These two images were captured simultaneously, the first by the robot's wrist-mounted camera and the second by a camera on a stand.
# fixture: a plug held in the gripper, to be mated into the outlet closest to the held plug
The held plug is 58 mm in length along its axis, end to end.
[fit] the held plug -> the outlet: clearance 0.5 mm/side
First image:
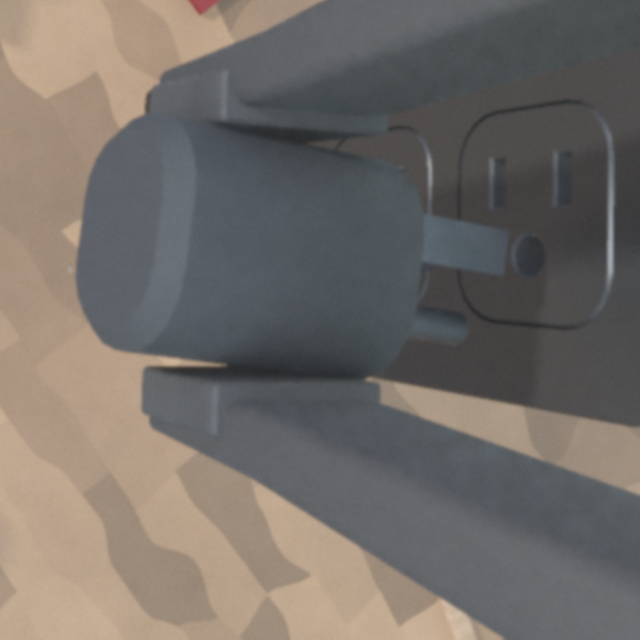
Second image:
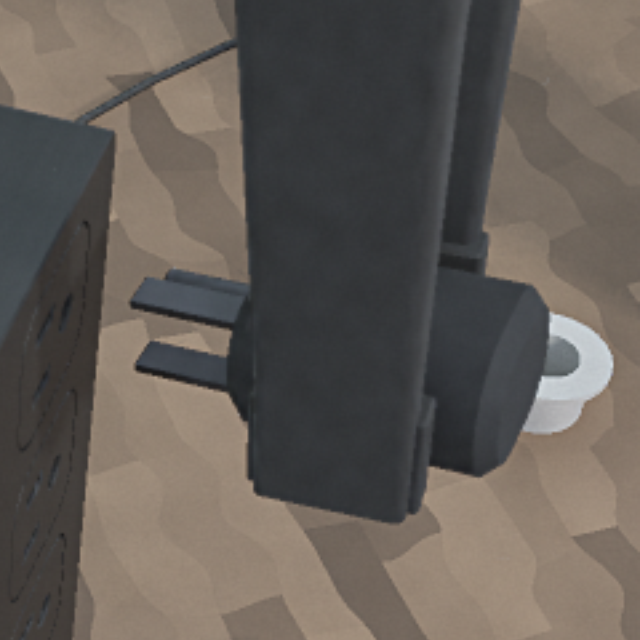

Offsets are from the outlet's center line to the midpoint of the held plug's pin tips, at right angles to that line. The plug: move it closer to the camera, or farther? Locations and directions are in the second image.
Closer
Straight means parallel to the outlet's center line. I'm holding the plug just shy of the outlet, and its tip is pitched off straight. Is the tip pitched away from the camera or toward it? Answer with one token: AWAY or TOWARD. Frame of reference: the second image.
AWAY
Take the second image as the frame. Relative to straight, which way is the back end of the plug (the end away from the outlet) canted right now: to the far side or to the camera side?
Camera side
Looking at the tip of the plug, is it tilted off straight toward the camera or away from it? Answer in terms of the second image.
Away
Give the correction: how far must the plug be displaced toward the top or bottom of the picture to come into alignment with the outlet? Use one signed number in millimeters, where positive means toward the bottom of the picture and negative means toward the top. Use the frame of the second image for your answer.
+8.7 mm
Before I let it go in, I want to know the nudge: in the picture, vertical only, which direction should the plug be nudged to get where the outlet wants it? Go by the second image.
Down
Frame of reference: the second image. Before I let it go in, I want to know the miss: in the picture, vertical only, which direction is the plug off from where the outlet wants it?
Up
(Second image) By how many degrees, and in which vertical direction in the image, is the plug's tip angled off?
2° down
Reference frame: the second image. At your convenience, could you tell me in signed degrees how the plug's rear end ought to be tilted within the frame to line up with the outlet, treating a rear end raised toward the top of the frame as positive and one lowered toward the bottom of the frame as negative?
-2°
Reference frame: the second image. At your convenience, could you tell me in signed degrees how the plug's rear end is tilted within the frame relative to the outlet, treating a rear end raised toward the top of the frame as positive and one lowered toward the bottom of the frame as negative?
+2°
